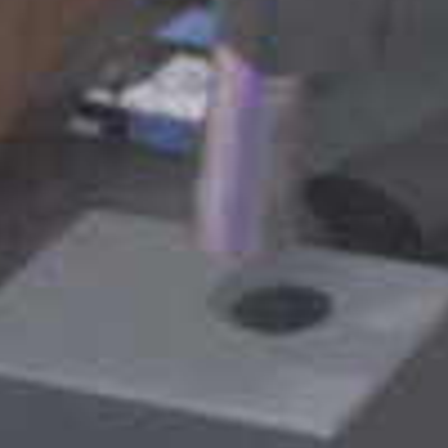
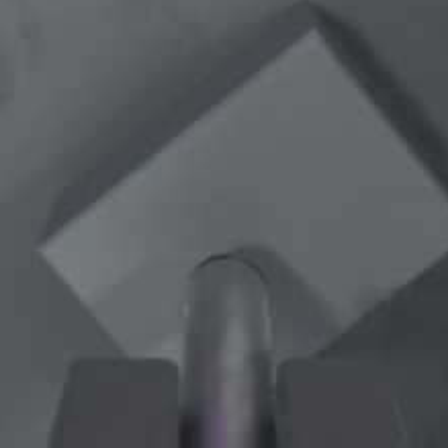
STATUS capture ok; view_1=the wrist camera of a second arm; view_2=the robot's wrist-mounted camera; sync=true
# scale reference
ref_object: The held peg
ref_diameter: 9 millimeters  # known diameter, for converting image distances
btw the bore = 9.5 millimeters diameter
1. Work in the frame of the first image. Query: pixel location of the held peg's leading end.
(243, 237)

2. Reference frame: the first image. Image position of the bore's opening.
(281, 309)

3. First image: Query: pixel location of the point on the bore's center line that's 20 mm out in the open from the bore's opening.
(268, 110)

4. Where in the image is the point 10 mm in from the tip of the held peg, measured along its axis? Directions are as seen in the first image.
(253, 133)

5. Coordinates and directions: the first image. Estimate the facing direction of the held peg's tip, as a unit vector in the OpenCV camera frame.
[-0.12, 0.97, 0.23]

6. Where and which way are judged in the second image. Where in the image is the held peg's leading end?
(226, 295)

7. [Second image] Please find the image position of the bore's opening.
(227, 293)

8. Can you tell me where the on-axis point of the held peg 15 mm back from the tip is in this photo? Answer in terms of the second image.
(227, 380)

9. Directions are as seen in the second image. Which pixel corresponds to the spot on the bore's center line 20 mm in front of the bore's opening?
(227, 374)

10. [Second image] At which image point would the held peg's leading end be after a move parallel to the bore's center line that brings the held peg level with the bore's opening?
(225, 266)

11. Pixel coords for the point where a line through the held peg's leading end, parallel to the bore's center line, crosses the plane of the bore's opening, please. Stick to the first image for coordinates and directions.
(248, 319)

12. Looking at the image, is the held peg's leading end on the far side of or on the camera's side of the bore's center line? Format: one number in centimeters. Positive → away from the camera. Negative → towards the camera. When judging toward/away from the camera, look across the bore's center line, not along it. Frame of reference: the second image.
-0.33

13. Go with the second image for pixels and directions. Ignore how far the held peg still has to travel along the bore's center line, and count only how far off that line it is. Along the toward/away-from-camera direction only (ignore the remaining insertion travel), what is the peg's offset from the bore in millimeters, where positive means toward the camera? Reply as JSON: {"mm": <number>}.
{"mm": 3.3}

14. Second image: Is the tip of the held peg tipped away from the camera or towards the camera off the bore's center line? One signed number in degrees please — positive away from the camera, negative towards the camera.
-10

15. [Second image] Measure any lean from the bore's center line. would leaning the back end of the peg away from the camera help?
no

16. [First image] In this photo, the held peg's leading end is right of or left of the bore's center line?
left
